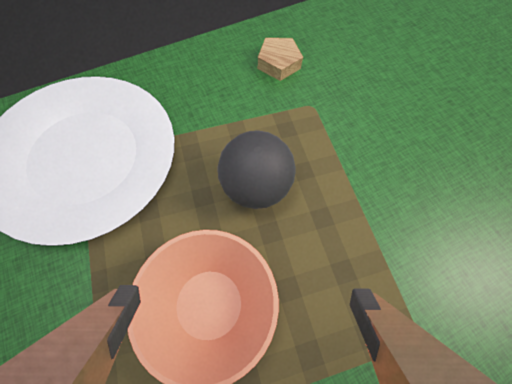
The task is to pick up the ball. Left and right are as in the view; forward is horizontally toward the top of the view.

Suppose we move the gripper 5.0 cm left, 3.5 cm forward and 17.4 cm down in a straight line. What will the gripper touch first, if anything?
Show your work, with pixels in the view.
Path of the gripper's tip: (246, 295) to (193, 267)
Height above the table: 16.3 cm to -1.1 cm
After 13.1 cm, a finger hits the bowl at (142, 274).
Answer: The bowl
